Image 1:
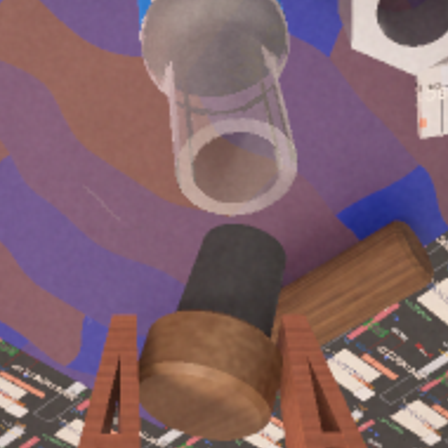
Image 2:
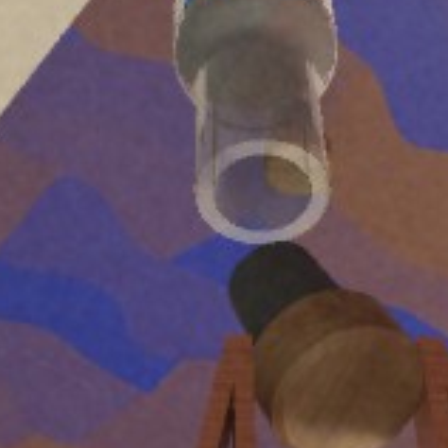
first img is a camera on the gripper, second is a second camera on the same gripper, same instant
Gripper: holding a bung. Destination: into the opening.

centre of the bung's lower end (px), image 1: [244, 251]
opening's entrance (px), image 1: [236, 168]
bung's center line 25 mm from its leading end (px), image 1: [200, 402]
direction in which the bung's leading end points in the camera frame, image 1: [0.31, -0.75, 0.58]
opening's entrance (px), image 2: [262, 193]
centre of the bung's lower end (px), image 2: [272, 282]
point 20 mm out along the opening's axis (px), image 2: [267, 292]
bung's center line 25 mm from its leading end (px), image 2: [350, 397]
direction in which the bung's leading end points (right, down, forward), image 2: [-0.28, -0.46, 0.84]
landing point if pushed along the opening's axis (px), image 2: [267, 192]
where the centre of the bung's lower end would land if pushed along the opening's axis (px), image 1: [231, 170]

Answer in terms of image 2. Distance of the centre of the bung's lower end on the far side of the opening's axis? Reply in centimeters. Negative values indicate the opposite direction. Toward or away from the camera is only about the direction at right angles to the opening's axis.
-0.03

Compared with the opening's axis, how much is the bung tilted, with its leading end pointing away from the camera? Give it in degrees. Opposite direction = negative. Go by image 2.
10

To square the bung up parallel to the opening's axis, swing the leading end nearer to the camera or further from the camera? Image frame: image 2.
nearer

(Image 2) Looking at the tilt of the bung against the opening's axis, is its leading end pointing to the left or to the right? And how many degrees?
left, 18°

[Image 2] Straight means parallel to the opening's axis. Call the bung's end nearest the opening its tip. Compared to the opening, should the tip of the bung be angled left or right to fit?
Right.

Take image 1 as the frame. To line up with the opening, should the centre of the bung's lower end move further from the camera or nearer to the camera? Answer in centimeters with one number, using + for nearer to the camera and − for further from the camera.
0.02
